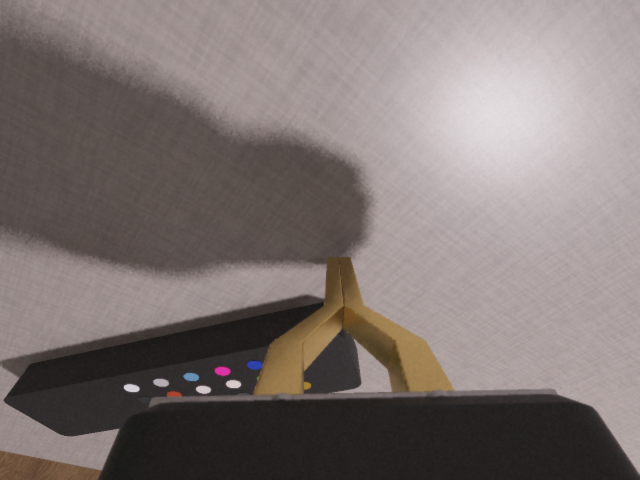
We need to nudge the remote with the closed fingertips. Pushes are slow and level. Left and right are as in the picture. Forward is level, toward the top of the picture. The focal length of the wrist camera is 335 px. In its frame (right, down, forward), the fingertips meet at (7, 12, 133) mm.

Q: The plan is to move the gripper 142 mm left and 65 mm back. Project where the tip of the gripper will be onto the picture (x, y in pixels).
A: (53, 369)

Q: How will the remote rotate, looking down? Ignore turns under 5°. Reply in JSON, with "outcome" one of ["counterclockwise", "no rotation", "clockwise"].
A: {"outcome": "no rotation"}

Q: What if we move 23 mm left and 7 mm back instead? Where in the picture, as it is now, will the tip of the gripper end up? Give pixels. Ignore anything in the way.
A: (280, 282)

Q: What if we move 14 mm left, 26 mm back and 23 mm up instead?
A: (303, 359)
